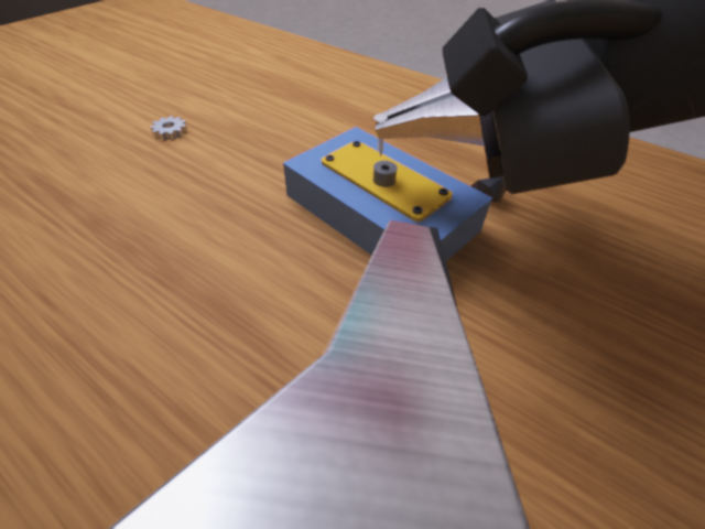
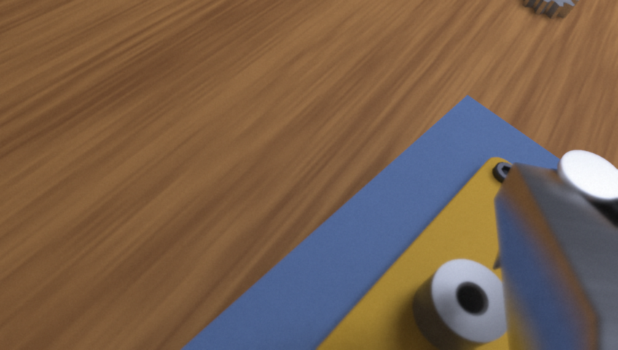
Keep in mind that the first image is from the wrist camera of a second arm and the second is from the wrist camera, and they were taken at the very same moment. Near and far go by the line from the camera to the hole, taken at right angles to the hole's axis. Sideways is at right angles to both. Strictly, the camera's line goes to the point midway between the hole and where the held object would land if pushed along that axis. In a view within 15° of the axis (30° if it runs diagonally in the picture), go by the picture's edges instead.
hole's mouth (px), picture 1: (385, 167)
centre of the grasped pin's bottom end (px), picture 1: (380, 156)
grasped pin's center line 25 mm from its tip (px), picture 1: (380, 120)
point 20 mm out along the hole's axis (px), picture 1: (388, 138)
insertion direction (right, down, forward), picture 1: [-0.03, 0.68, 0.74]
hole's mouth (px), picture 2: (472, 298)
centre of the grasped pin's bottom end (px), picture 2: (494, 268)
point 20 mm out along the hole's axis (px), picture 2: (538, 255)
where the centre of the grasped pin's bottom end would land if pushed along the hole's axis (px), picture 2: (476, 280)
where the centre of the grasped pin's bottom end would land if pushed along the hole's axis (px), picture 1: (380, 165)

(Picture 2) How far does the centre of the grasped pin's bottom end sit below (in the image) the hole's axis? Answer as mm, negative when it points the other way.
-2.0

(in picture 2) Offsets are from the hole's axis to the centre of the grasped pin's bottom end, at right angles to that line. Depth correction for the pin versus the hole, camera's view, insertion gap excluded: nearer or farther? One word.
nearer

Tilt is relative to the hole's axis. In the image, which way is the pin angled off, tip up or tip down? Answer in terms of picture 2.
Tip down

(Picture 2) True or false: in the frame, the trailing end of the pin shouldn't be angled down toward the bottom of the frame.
False

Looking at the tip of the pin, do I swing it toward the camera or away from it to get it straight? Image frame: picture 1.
Toward

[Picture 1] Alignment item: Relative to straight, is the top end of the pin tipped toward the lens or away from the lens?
The top end is tipped 3° toward the lens.

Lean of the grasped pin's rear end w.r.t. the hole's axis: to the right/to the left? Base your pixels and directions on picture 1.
left

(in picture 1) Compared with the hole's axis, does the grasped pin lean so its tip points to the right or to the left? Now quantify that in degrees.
right, 4°
